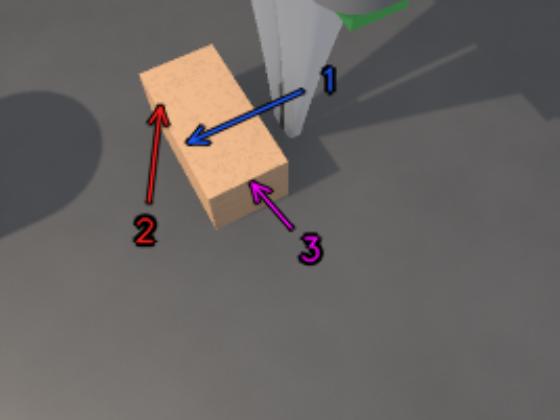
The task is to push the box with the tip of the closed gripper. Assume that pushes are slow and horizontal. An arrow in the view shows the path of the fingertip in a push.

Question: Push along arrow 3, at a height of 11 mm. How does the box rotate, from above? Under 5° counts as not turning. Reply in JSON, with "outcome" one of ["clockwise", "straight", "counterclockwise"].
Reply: {"outcome": "straight"}
